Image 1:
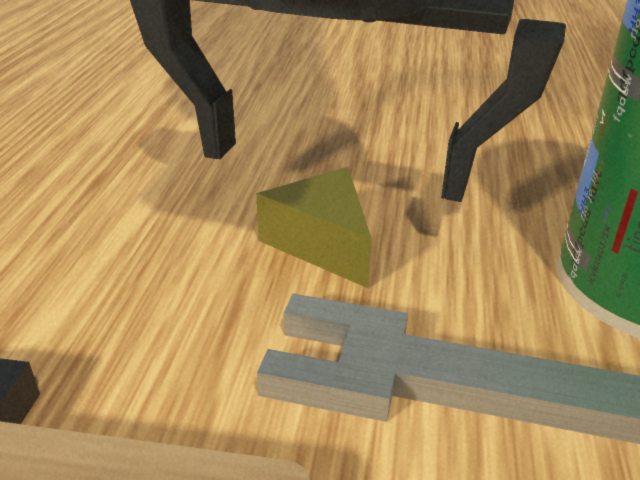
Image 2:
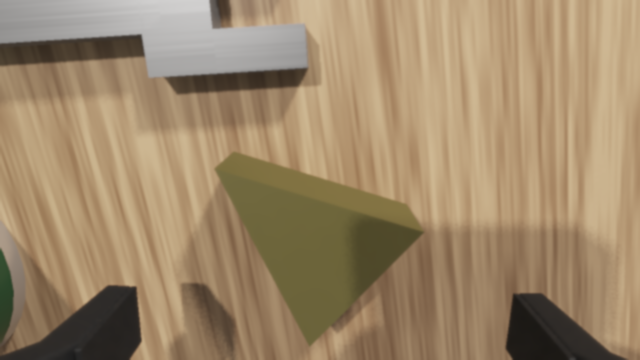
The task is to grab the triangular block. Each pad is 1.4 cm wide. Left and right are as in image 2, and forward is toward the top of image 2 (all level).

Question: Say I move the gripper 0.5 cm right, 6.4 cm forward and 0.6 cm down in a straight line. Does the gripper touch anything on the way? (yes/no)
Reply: no
